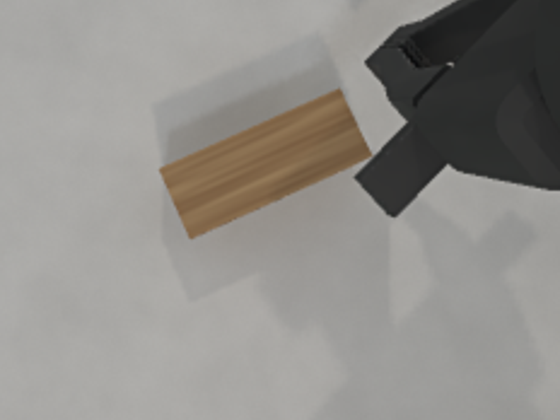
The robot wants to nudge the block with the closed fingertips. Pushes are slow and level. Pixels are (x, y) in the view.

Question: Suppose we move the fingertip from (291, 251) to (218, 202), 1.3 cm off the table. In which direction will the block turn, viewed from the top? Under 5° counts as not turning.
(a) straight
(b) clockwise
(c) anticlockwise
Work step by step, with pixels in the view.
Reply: In the view, it goes mostly left.
The center of mass is at (261, 167).
The push's line passes below the center of mass.
Pushing left, below the center of mass, turns it clockwise.
Answer: b
